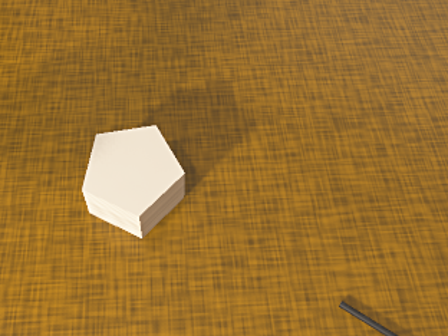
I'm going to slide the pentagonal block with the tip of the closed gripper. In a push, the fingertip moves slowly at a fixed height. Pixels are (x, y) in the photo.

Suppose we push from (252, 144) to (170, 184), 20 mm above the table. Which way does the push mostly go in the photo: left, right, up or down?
left

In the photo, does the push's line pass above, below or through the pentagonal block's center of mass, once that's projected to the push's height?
Below it

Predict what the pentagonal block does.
It slides, and turns clockwise by about 15° (seen from above).
